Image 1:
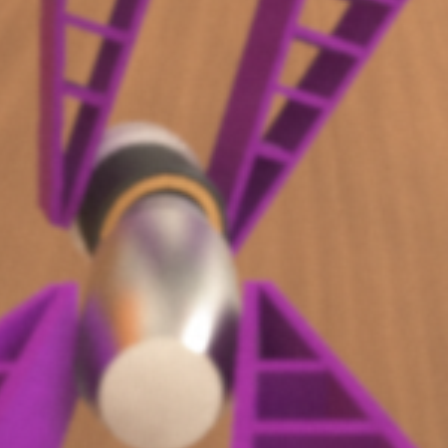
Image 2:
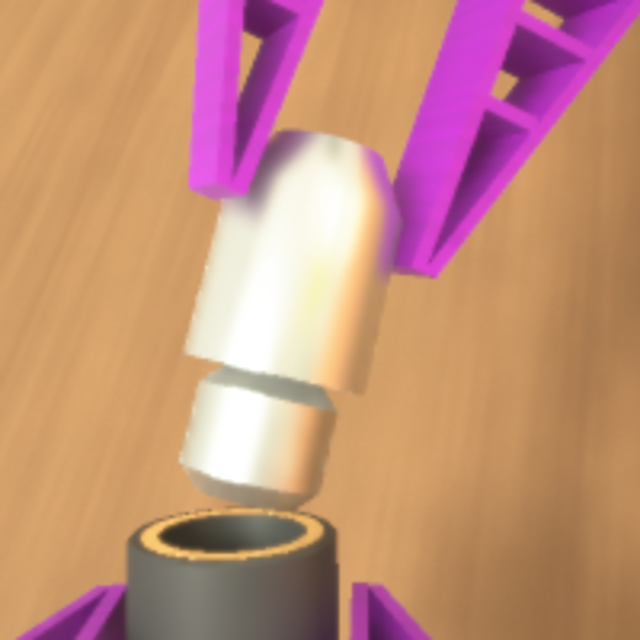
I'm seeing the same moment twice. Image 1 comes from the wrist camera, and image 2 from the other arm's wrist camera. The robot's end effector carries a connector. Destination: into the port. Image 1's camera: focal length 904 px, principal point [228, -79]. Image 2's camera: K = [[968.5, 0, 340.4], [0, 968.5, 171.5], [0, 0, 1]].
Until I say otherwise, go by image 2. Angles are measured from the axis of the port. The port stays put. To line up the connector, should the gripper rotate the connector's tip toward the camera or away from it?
Rotate the tip 6° away from the camera.

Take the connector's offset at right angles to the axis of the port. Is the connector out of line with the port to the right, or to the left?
right

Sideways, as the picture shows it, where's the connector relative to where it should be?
Too far right

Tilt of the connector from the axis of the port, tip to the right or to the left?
left

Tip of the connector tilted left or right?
Left

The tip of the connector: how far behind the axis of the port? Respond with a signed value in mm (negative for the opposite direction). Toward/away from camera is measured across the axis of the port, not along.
-1.3
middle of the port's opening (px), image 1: [162, 237]
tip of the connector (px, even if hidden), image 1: [162, 237]
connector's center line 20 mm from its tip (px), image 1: [161, 300]
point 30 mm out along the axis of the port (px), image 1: [220, 322]
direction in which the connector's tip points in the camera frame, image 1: [-0.07, -0.09, 0.99]
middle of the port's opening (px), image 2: [233, 532]
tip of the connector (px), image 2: [244, 498]
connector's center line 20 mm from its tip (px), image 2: [286, 323]
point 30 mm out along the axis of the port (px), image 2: [232, 265]
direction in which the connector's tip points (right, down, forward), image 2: [-0.22, 0.95, -0.22]
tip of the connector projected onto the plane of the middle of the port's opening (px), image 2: [244, 534]
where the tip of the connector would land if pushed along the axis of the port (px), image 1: [156, 228]

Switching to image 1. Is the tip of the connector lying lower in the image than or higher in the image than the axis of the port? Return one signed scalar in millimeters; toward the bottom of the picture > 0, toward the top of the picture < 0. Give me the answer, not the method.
-1.6

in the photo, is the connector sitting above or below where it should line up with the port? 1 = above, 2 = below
1
